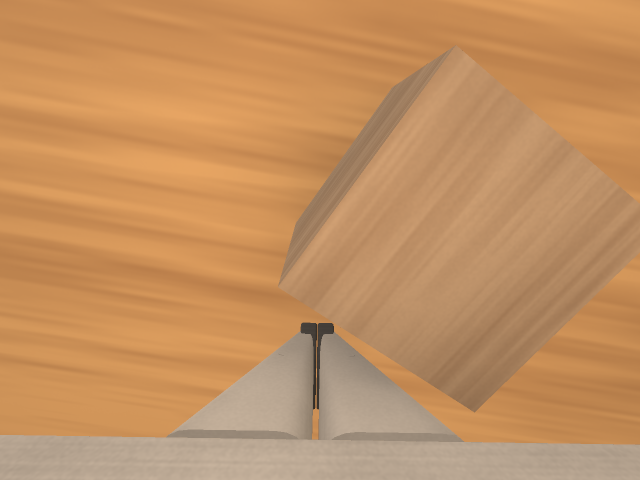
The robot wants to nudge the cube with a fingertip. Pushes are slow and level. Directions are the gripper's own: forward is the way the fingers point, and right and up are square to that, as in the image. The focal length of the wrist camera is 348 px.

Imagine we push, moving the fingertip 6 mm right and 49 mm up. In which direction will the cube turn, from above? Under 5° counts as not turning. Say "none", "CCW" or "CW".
CW
